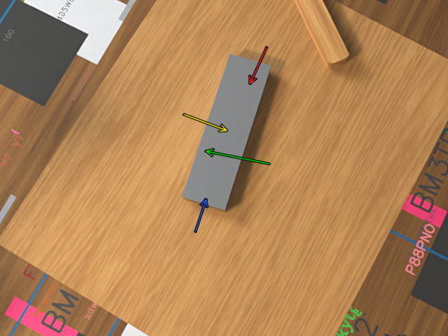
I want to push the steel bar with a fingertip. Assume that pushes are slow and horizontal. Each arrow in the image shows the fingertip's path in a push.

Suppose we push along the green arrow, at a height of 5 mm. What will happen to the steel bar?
It slides, and turns clockwise by about 35° (seen from above).
